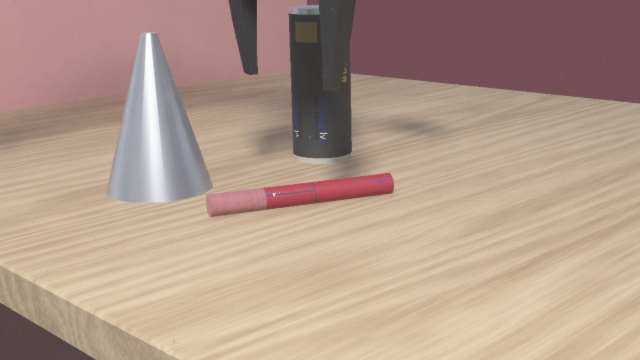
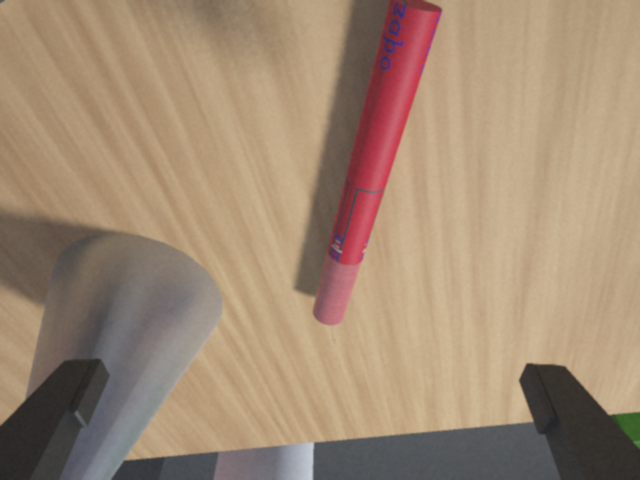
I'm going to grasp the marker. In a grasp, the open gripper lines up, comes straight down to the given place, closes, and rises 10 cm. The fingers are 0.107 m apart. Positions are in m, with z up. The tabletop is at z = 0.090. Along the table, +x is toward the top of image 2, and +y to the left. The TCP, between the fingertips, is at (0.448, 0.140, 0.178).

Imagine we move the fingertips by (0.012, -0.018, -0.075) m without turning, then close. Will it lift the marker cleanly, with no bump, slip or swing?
No

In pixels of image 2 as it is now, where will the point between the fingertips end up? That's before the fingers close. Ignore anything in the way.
(368, 176)

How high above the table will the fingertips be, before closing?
0.013 m
